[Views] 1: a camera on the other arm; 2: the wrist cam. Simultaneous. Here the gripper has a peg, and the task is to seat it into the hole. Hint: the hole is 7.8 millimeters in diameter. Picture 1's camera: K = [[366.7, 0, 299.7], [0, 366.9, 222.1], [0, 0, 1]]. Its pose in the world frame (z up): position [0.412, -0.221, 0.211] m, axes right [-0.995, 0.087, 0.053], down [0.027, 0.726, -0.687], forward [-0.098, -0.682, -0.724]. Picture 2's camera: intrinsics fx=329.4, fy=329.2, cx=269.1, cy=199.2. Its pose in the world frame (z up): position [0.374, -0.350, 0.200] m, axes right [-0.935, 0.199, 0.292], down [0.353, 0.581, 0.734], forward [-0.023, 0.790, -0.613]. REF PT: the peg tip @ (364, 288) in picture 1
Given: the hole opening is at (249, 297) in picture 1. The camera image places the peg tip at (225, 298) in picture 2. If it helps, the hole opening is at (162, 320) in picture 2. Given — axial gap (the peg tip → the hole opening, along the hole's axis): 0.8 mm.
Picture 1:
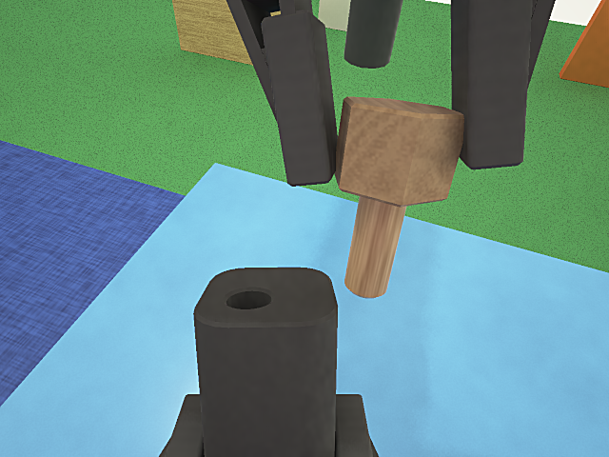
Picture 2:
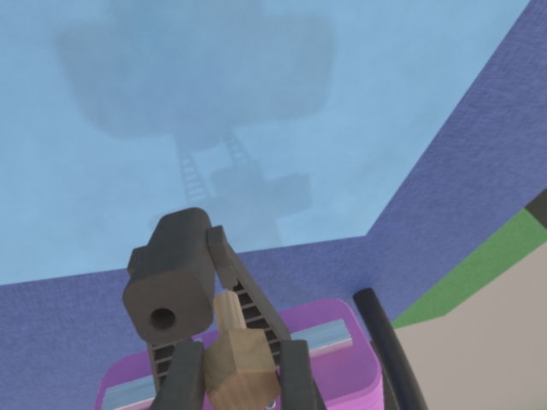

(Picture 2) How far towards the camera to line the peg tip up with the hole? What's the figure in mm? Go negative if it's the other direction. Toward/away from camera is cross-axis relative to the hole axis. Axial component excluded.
-10
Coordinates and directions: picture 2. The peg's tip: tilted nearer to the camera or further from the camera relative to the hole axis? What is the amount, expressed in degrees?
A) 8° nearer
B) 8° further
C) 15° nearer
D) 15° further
A
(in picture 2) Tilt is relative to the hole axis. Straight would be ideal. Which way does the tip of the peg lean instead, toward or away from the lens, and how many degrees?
Toward the lens, 8°
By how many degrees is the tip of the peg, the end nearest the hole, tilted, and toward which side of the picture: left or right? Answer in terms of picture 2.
10° to the left
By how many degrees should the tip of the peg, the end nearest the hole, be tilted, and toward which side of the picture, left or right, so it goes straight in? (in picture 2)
10° to the right
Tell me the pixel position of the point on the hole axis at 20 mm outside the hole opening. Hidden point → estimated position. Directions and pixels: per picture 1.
(244, 182)
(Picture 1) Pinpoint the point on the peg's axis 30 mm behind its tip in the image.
(400, 115)
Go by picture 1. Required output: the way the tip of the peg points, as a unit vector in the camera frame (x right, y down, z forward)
[-0.10, 0.91, 0.41]
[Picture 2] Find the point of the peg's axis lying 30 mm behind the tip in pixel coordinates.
(246, 389)
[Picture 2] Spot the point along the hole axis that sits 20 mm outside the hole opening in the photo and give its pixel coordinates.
(148, 371)
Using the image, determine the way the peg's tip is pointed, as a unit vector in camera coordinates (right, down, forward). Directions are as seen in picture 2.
[-0.28, -0.44, 0.86]
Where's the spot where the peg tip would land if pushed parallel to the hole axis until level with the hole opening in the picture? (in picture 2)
(225, 296)
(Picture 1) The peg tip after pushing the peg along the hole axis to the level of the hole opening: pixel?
(364, 292)
